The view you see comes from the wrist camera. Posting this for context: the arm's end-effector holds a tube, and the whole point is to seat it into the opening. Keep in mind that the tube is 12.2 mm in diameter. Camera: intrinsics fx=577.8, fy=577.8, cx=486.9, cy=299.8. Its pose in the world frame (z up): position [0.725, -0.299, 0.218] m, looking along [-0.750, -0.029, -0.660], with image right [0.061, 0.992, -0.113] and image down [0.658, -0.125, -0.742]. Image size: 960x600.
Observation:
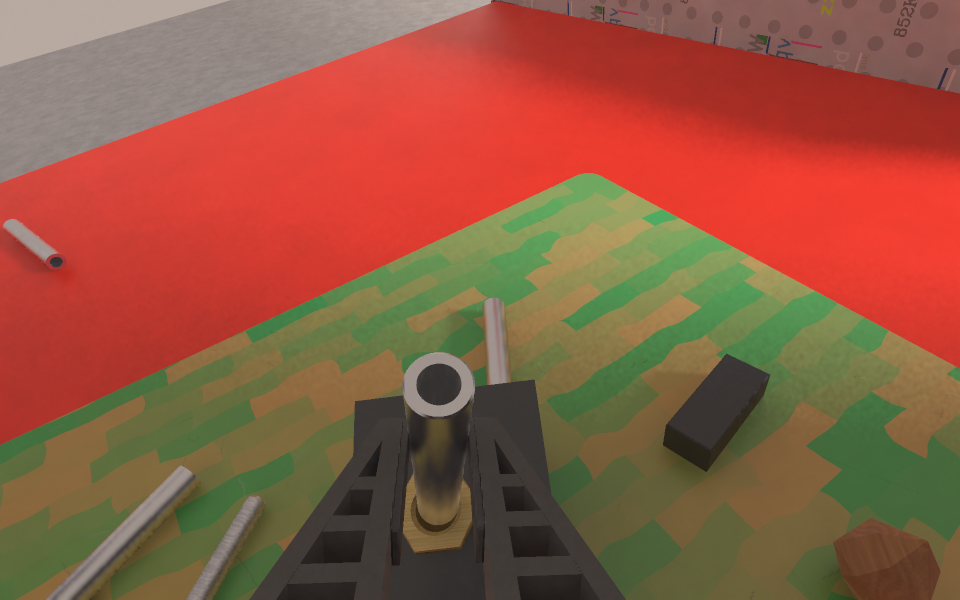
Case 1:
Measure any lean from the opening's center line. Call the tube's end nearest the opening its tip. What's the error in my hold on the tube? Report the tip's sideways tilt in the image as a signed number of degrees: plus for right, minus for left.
-9°
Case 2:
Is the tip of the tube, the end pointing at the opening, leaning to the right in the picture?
No
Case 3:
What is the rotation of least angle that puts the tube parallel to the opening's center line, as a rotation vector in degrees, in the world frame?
[9, 0, -3]
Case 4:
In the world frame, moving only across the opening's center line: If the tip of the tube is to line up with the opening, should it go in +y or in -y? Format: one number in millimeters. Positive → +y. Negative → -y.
-1.5
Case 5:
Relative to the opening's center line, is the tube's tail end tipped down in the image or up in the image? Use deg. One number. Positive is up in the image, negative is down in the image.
1
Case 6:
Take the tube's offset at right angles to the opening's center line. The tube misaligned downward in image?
No
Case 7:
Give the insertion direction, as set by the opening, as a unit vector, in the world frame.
[-0.29, 0.00, -0.96]
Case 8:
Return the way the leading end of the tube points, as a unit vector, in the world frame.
[-0.29, -0.16, -0.94]
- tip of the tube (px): x=438, y=503
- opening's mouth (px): x=435, y=508
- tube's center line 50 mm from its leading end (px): x=438, y=451
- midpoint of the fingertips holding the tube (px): x=438, y=432
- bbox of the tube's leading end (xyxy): [417, 482, 458, 525]
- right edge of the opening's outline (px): x=456, y=508
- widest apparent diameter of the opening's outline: 45 px
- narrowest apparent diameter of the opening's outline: 41 px
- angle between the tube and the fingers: 52°
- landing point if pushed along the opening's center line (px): x=440, y=506
